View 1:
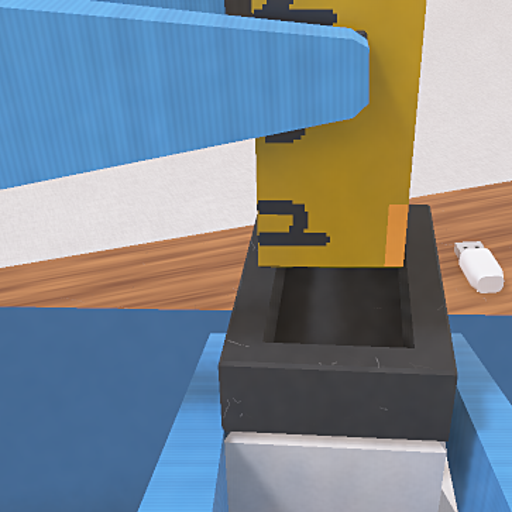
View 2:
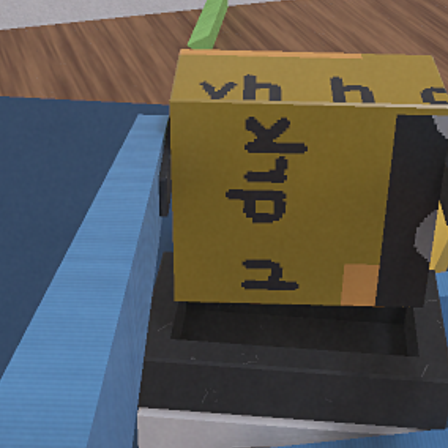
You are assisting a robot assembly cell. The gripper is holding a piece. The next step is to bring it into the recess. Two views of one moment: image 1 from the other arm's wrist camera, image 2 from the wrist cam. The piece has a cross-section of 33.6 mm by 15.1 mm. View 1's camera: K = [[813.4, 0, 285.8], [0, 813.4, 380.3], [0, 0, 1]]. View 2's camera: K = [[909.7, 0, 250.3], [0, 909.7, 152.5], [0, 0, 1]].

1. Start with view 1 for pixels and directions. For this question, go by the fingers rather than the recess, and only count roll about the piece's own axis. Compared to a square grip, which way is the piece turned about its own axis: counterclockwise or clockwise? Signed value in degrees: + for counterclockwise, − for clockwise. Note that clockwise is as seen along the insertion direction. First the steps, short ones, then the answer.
Across its leading end, its midline runs from (264, 204) to (388, 205)
Square in the fingers, that would run from (264, 204) to (388, 205)
So it's rolled about 0°
Answer: 0
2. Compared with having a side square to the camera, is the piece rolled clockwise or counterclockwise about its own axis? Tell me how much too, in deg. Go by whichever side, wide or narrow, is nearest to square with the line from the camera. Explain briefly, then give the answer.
Across its leading end, its midline runs from (264, 204) to (388, 205)
Square to the camera, that would run from (264, 203) to (389, 206)
So it's rolled about 2° counterclockwise
Answer: counterclockwise, 2°
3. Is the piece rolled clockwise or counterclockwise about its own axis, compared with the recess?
counterclockwise
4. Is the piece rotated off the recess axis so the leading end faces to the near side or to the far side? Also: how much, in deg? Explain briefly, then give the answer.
Leading end at (326, 205)
20 mm back along its center line: (331, 29)
If it were straight, that would be at (331, 30)
The difference has a component of 0.3 px to the far side
At about 2.14 px/mm, that's 0.3 / 2.14 = 0.1 mm
Its rear end leans asin(0.1 / 20) = 0° that way
Answer: 0°
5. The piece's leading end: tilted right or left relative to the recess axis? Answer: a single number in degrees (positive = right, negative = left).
0
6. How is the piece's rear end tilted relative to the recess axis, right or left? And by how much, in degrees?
0°
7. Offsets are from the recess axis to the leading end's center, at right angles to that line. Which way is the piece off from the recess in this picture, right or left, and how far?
Left, 2.1 mm
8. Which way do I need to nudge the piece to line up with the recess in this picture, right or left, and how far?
Right, 2.1 mm
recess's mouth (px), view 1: (341, 270)
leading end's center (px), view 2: (297, 271)
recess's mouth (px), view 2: (295, 309)
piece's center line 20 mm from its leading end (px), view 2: (304, 149)
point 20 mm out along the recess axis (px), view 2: (303, 196)
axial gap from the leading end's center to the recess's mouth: 8.7 mm
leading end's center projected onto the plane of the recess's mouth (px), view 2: (294, 319)
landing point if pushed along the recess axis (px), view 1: (324, 268)
